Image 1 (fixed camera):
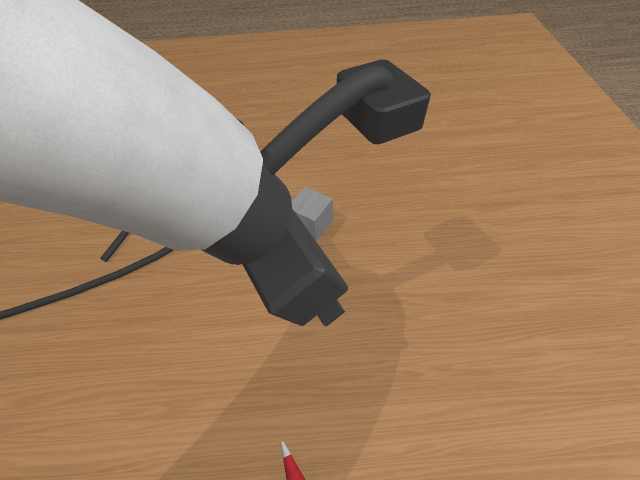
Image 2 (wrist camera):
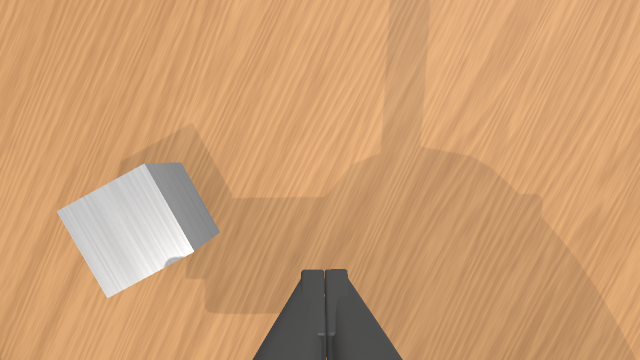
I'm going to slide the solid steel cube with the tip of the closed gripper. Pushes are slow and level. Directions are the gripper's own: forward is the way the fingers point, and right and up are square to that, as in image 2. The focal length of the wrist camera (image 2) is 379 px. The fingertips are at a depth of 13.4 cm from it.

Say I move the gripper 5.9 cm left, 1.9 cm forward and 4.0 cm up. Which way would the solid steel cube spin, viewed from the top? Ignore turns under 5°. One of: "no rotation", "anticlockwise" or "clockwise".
anticlockwise

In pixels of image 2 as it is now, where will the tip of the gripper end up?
(152, 163)

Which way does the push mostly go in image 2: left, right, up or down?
left

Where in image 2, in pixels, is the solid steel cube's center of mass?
(148, 223)

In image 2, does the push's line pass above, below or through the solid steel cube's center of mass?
Above it
